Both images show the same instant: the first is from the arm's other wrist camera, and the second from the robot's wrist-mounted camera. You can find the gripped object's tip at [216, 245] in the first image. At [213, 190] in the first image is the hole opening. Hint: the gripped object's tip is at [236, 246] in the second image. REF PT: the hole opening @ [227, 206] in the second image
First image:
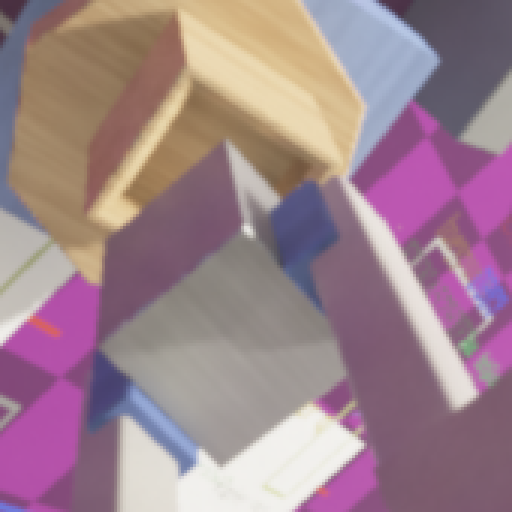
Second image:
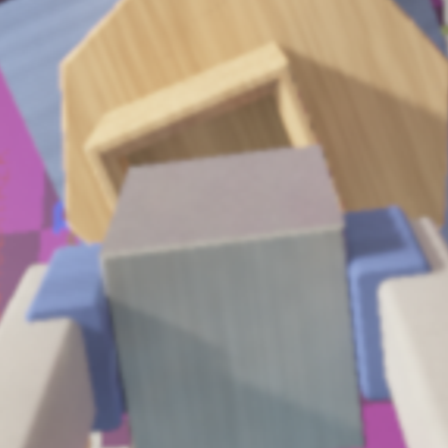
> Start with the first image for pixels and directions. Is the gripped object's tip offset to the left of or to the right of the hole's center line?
Left

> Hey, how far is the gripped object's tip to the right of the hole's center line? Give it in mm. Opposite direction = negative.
-1.2

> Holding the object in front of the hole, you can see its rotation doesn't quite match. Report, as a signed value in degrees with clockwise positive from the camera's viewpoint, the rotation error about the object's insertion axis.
+15.3 degrees

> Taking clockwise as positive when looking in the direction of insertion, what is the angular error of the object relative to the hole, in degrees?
15.3°

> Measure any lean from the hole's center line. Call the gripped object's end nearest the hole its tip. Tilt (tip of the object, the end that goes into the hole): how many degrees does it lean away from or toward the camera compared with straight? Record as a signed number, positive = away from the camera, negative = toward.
3.4°

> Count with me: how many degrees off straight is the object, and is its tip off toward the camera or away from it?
3.4 degrees, away from the camera.
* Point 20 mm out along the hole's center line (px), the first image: [222, 239]
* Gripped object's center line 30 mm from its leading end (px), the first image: [228, 330]
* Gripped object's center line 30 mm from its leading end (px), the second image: [236, 330]
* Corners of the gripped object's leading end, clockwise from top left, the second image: [129, 167], [319, 143], [338, 322], [157, 344]
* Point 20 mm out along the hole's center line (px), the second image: [228, 237]
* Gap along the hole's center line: 22.2 mm
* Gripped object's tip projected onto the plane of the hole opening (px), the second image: [233, 210]
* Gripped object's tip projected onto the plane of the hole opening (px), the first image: [206, 190]

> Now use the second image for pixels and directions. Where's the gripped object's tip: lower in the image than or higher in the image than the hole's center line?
Lower

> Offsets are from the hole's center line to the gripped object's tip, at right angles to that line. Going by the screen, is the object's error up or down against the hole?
The error is down on the screen.

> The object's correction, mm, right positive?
-1.0 mm
